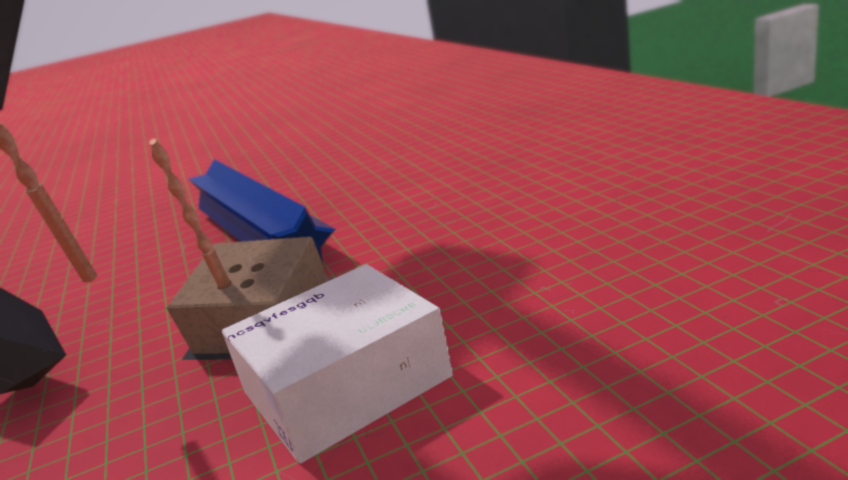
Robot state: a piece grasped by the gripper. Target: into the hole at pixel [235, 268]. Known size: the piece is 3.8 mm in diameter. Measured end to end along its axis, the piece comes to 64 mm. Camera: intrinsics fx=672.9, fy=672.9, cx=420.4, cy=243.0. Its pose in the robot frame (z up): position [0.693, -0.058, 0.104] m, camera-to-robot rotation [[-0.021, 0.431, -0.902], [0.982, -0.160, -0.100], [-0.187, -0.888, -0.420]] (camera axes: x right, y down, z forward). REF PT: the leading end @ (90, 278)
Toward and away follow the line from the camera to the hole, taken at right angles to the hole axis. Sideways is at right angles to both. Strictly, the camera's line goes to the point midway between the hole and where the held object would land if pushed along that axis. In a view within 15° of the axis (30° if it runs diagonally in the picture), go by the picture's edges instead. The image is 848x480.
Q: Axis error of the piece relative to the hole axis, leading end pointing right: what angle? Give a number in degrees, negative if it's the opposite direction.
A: -1
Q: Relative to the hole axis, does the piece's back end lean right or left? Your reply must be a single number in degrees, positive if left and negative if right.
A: -1
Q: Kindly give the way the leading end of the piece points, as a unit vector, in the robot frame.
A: [-0.21, -0.02, -0.98]
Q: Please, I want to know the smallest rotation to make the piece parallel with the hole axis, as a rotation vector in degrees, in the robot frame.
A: [3, -3, -1]
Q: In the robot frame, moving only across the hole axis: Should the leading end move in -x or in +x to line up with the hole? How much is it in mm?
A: -x, 26 mm
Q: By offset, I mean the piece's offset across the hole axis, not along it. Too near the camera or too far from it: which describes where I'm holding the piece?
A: Too near the camera.
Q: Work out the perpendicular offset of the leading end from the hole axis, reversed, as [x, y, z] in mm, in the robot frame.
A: [-26.0, 24.4, 5.1]
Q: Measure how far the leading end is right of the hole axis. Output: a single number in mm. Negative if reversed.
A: -35
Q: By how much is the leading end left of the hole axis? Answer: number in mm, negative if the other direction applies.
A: 35
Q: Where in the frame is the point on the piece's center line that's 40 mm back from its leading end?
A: (6, 143)
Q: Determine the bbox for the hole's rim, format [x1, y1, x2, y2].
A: [228, 264, 242, 273]
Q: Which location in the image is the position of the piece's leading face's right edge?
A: (97, 275)
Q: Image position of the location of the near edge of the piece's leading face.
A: (91, 282)
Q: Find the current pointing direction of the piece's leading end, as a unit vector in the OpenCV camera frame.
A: [0.17, 0.78, 0.60]
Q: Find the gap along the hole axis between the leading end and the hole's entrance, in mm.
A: 23 mm
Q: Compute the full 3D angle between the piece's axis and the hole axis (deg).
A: 4°
